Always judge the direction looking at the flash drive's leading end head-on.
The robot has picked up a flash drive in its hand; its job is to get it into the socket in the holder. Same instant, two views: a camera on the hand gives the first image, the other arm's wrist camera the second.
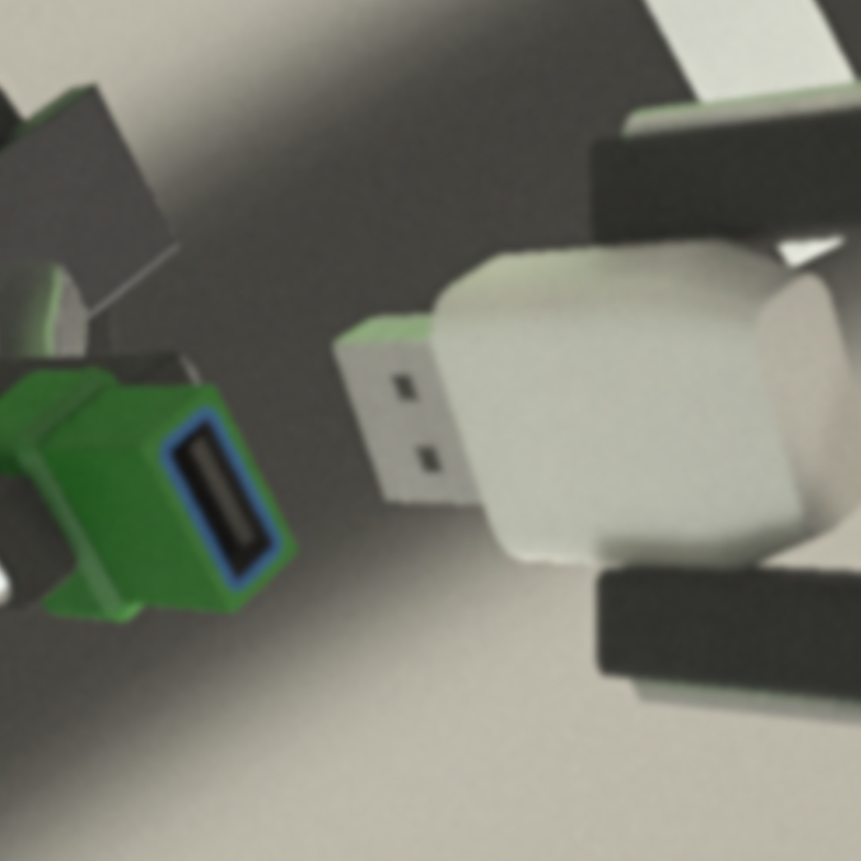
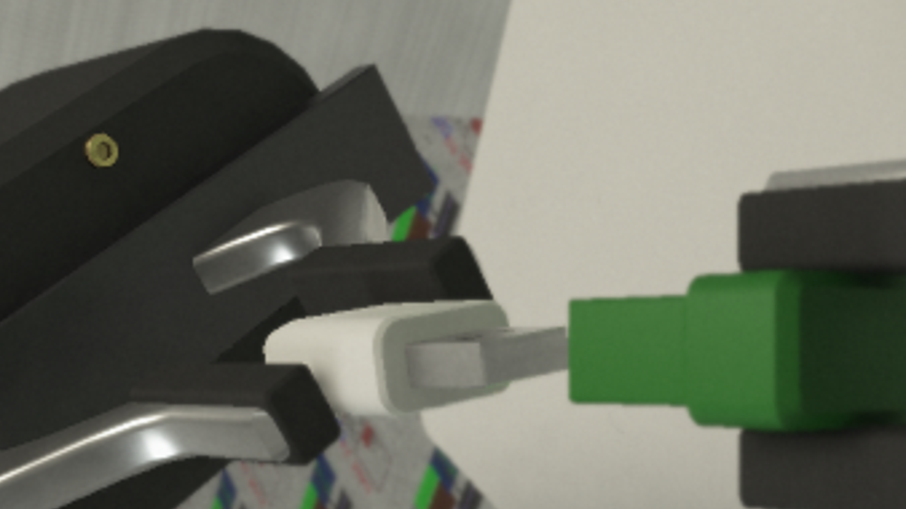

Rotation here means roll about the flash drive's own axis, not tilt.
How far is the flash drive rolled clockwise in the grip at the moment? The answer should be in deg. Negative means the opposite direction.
25
